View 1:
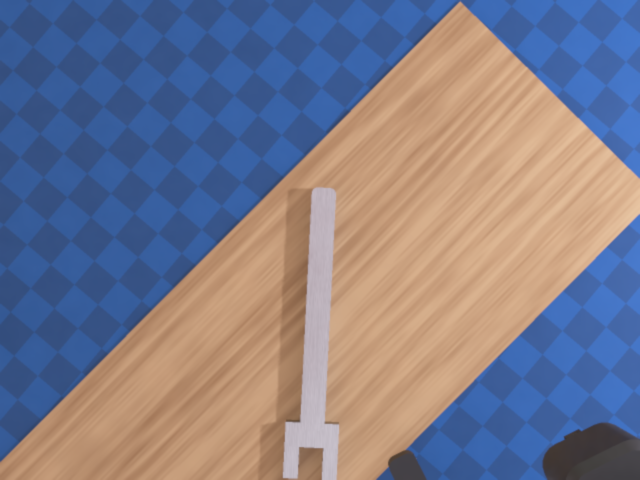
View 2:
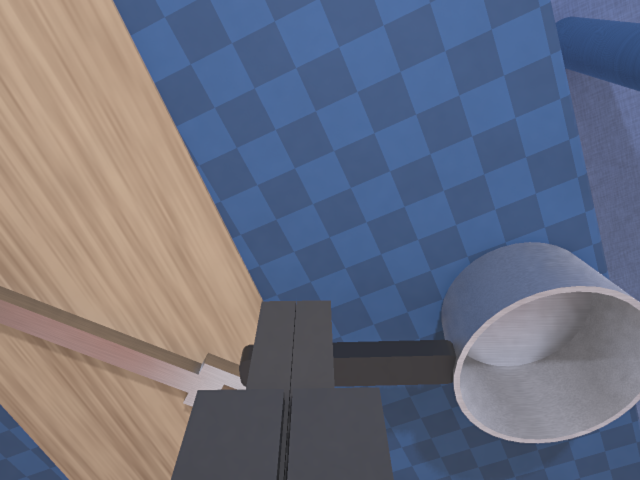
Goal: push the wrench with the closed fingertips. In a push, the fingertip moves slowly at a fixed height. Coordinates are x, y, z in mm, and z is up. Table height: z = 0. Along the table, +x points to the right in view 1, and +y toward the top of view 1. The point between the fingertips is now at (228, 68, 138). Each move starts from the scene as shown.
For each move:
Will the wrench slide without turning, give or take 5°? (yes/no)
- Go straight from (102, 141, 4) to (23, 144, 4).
no
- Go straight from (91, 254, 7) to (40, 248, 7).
no
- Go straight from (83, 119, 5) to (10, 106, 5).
no
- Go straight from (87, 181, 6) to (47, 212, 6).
no
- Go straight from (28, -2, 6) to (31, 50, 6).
yes
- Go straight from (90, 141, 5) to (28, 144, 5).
no
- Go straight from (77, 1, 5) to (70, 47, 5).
yes
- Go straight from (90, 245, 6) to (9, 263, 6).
no
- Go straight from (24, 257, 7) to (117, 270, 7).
no
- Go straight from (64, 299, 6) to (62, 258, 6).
yes
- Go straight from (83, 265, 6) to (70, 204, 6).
yes
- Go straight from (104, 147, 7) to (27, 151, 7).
no
